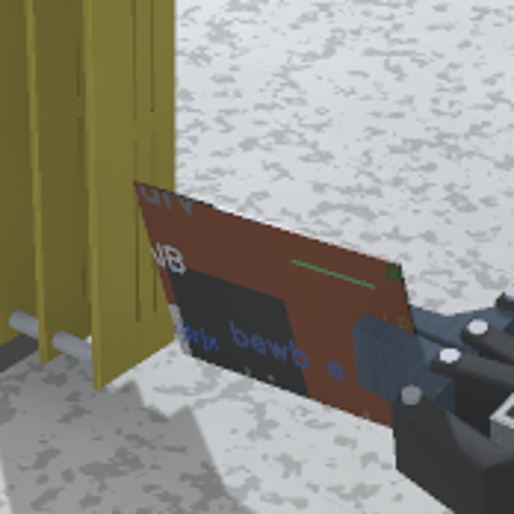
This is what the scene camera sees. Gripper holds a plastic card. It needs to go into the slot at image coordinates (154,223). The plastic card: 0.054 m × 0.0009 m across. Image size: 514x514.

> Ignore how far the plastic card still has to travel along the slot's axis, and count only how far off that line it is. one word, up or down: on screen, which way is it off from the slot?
down

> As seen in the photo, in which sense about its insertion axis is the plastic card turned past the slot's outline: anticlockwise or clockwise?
anticlockwise

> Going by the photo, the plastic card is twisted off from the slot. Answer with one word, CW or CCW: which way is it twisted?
CCW

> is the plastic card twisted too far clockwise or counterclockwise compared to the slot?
counterclockwise

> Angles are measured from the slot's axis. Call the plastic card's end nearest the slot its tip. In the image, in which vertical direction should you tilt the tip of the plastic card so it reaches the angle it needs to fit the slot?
Up

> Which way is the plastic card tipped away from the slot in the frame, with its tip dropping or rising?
dropping

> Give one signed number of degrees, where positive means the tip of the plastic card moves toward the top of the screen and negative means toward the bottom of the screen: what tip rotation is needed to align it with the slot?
4

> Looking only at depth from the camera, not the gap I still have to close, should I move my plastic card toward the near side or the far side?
Toward the far side.

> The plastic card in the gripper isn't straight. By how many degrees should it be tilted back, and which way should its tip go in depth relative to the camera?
8°, tip toward the camera

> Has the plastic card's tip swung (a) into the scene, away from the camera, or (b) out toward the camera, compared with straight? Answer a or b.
a

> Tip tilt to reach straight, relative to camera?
8° toward the camera.
